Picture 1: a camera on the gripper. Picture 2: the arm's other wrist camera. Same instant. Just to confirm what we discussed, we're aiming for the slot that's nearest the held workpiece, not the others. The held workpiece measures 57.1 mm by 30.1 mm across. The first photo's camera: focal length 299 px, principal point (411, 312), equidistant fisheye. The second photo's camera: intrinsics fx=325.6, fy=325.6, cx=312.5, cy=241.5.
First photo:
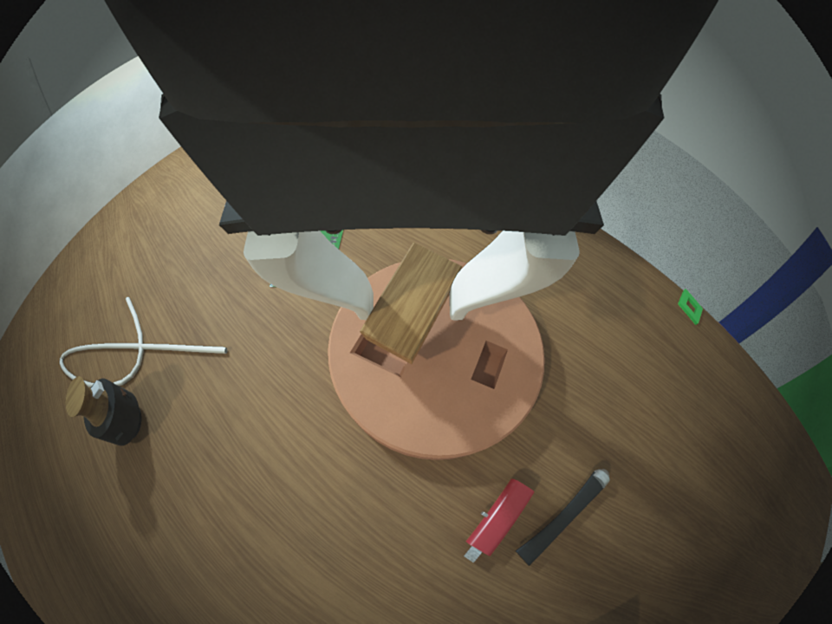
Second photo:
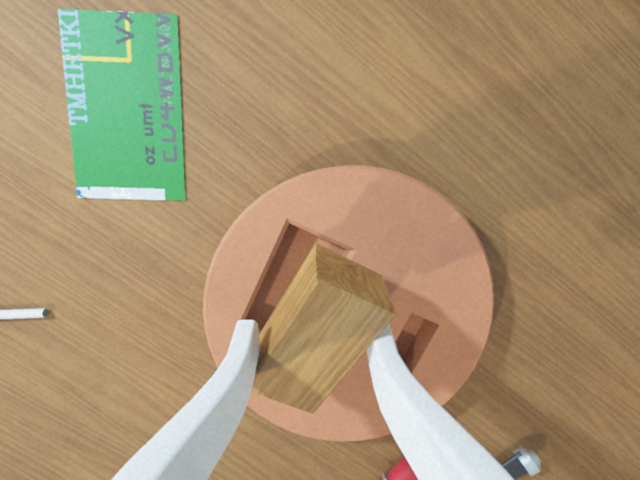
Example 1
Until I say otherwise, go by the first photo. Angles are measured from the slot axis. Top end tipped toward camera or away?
toward
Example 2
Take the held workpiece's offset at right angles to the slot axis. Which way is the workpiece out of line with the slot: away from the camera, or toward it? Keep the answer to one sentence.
It is out of line toward the camera.
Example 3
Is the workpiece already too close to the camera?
Yes
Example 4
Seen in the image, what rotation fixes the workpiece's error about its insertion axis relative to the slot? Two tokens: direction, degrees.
anticlockwise 3
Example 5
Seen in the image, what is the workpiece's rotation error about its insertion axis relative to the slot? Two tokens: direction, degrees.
clockwise 3
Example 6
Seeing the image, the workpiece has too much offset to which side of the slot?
The right
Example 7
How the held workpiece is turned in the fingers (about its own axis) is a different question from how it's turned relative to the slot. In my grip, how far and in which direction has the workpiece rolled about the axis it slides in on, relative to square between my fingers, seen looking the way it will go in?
29° clockwise
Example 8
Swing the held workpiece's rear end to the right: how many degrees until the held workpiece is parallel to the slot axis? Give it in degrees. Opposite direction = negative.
2
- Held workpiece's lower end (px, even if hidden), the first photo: (412, 310)
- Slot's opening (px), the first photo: (397, 324)
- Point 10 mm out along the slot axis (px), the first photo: (397, 316)
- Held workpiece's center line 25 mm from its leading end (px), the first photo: (412, 297)
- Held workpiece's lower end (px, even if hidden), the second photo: (314, 309)
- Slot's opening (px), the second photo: (294, 292)
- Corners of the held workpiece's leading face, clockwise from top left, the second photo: (316, 244), (378, 274), (312, 362), (257, 340)
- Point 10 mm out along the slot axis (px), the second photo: (293, 299)
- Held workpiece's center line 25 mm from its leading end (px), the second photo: (314, 354)
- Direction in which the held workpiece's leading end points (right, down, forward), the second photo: [0.00, -0.45, 0.89]
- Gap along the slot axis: 20 mm
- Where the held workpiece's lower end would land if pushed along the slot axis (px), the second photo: (313, 294)
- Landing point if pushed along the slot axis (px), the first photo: (411, 326)
